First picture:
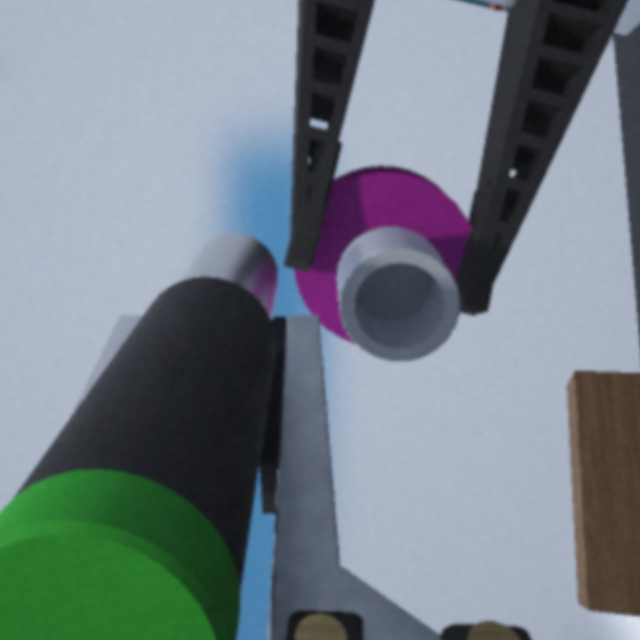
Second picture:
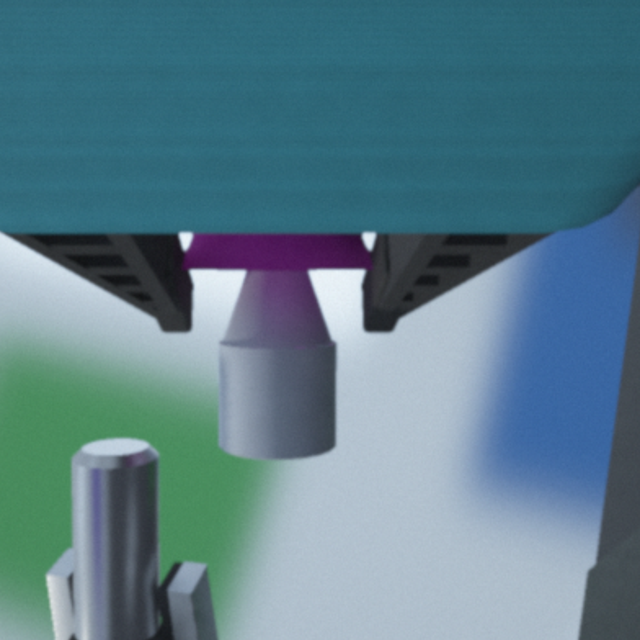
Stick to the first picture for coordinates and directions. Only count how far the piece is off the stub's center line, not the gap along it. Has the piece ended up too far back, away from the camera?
Yes

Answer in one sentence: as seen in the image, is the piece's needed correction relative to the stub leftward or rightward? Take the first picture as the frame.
Its needed correction is leftward.

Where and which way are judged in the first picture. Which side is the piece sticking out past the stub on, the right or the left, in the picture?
right
